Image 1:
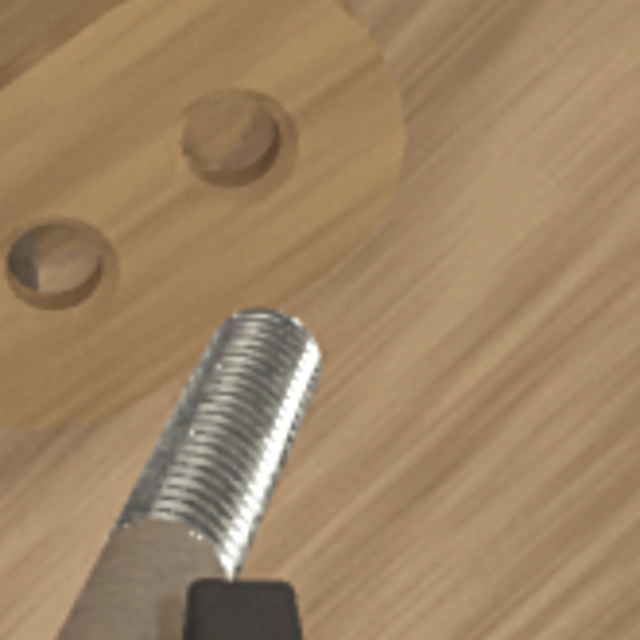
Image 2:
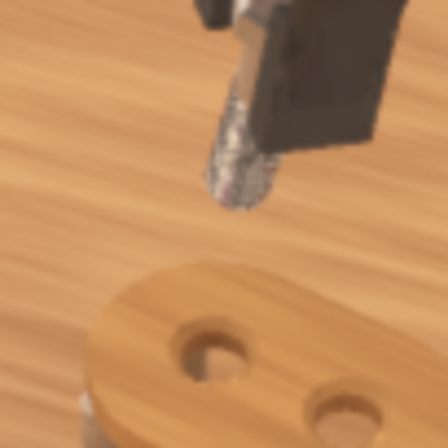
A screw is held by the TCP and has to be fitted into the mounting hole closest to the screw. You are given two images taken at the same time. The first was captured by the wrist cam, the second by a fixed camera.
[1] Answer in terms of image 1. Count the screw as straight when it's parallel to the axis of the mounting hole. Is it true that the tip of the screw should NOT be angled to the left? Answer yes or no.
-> no

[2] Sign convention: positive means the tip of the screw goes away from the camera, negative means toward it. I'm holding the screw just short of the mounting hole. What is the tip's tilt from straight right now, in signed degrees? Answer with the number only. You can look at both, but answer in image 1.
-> 7

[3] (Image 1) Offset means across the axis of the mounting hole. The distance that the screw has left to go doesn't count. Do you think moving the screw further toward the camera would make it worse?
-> No

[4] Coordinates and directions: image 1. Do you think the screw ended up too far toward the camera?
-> No

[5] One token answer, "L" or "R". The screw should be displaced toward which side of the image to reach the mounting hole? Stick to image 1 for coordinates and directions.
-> R
